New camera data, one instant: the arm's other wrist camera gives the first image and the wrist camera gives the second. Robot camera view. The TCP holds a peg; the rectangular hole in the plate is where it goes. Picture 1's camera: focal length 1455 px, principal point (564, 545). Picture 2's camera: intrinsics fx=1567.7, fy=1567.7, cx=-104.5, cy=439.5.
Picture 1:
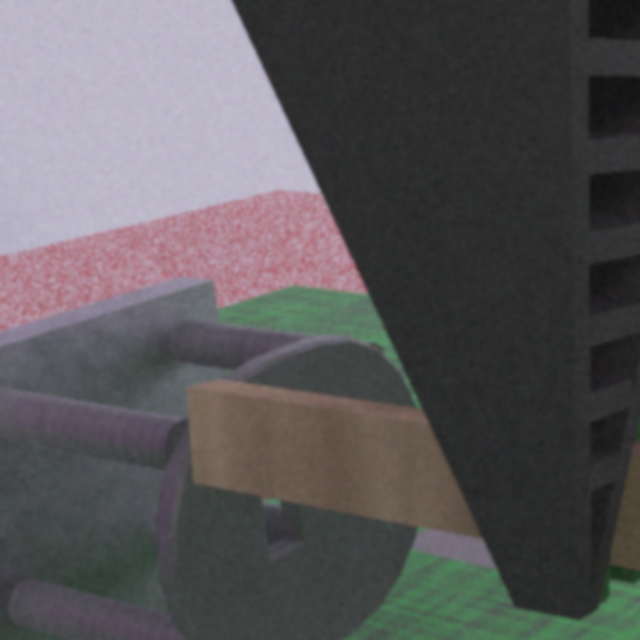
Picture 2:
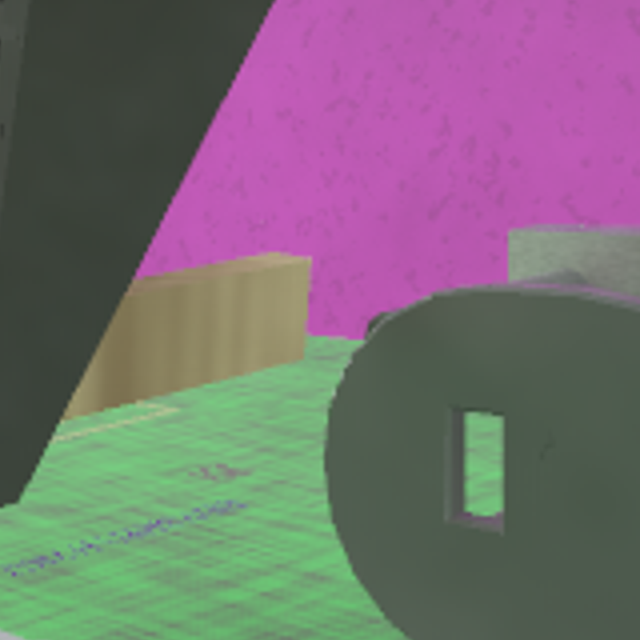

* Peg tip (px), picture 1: (205, 430)
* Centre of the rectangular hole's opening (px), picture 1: (282, 507)
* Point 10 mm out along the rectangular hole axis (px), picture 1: (364, 523)
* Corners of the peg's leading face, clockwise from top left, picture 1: (185, 386), (217, 379), (223, 472), (192, 482)
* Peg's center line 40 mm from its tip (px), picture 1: (621, 502)
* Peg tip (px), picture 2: (290, 305)
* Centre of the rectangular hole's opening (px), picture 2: (474, 468)
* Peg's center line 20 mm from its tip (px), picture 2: (114, 345)
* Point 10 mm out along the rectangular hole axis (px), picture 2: (396, 496)
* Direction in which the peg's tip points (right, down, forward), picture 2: [0.79, -0.20, 0.58]
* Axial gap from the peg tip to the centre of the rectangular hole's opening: 5.1 mm
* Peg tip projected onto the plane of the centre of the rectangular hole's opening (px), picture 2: (329, 296)
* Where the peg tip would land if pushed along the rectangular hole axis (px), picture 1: (161, 423)
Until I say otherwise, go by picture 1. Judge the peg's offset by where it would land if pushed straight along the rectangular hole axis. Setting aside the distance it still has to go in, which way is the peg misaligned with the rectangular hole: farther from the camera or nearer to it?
Nearer
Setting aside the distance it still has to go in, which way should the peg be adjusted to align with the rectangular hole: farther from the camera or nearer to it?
Farther
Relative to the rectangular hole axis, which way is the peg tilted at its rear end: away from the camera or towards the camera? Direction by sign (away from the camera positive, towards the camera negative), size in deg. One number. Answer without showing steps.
0
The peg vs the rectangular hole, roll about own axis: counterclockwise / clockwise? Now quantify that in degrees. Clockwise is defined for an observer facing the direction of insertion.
Clockwise, 6°
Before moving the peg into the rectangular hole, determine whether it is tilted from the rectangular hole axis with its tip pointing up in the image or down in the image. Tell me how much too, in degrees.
0°
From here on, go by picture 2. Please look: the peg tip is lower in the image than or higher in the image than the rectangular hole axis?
Higher
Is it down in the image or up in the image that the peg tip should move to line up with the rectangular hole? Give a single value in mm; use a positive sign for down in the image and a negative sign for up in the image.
16.4
